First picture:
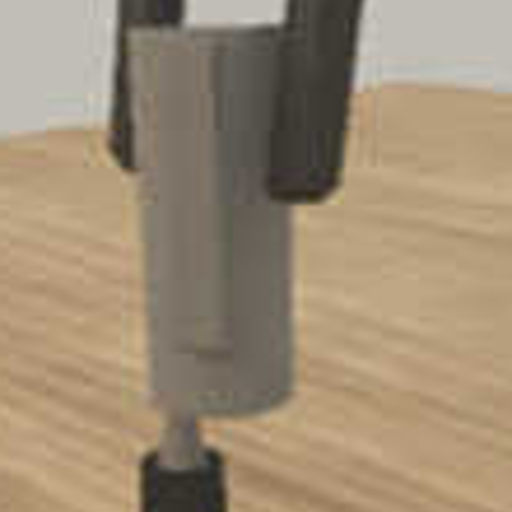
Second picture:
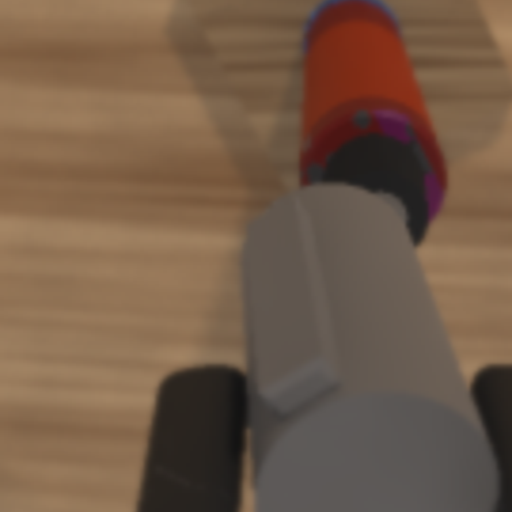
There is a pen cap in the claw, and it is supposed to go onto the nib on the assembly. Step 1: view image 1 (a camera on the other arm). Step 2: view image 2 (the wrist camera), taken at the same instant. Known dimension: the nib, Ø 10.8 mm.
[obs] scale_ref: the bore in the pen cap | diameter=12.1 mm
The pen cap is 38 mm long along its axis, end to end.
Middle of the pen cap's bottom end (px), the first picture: [222, 397]
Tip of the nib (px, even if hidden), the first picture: [181, 396]
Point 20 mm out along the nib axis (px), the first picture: [176, 216]
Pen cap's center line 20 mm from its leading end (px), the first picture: [216, 210]
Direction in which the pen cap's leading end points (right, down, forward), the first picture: [0.03, 0.94, 0.34]
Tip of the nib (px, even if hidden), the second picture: [383, 246]
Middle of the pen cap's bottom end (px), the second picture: [327, 264]
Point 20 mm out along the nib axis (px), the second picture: [396, 337]
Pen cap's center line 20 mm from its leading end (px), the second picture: [349, 369]
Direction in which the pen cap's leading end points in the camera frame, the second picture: [-0.08, -0.34, 0.94]
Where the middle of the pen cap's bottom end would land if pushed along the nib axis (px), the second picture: [327, 261]
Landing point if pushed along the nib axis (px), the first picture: [222, 404]
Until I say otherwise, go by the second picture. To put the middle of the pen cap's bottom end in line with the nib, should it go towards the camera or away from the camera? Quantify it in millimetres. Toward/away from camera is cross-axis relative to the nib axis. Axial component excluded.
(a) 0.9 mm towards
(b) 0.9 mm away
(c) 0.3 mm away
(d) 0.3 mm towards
a
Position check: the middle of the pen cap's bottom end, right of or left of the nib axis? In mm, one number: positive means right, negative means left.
-5.2
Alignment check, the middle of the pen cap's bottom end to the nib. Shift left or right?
Right
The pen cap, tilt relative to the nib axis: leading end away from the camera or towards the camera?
Towards
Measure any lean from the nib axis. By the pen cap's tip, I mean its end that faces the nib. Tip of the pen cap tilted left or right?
Left
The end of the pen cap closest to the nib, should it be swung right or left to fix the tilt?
It should be swung right.
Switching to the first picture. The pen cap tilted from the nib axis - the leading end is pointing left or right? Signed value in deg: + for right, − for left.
+1
